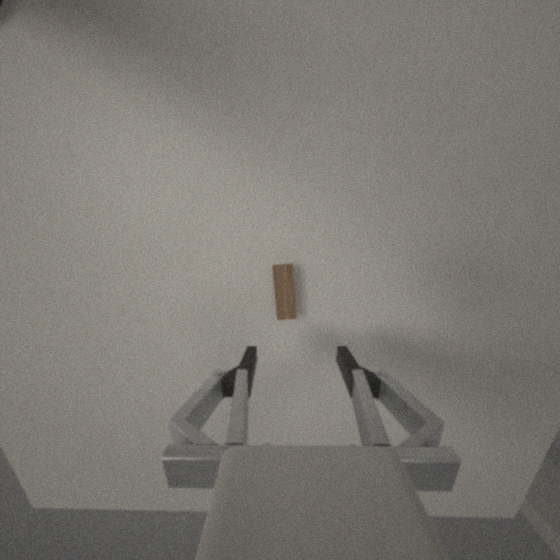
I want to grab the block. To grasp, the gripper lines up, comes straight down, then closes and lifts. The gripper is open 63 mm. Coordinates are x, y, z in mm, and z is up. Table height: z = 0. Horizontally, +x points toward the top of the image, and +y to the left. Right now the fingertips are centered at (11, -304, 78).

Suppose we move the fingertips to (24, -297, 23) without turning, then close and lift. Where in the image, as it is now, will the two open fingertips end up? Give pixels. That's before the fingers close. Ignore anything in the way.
(256, 309) and (317, 309)

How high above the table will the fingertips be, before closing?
23 mm

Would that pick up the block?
No.
